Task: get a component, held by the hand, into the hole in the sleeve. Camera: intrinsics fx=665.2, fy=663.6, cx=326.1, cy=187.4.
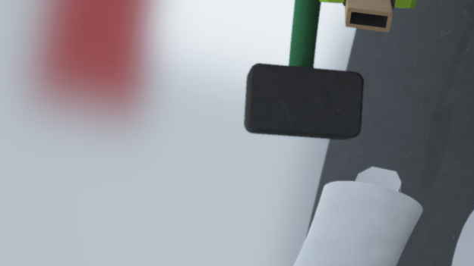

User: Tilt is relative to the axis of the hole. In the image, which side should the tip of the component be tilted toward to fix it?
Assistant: Left
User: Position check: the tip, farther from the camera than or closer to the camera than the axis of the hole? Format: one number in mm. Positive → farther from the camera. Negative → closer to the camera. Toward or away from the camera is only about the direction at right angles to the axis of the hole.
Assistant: 7
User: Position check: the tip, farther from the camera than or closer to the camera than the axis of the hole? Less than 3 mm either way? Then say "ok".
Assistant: farther
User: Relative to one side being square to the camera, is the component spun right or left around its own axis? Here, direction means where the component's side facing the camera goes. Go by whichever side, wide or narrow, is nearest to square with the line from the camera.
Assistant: left
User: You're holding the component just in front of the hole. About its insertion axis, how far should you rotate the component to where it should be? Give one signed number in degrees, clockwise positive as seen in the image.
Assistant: +6°
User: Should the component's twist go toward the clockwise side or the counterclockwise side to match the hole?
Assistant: clockwise
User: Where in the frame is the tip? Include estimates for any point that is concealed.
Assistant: (384, 171)
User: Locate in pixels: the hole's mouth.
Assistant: (368, 19)
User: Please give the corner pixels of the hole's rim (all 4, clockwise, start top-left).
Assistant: (351, 11), (388, 16), (385, 28), (349, 23)
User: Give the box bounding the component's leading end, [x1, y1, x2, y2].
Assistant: [372, 166, 396, 176]
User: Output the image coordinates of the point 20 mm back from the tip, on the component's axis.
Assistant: (361, 226)
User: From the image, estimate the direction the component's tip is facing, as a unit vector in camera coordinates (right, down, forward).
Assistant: [0.31, -0.60, 0.74]
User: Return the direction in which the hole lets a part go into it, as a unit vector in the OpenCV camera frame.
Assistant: [0.01, -0.61, 0.79]
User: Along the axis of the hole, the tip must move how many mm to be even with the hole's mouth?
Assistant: 70 mm
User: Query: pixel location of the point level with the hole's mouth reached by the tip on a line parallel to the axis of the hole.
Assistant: (371, 41)
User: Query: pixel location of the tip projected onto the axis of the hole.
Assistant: (380, 145)
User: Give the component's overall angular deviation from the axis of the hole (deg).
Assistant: 17
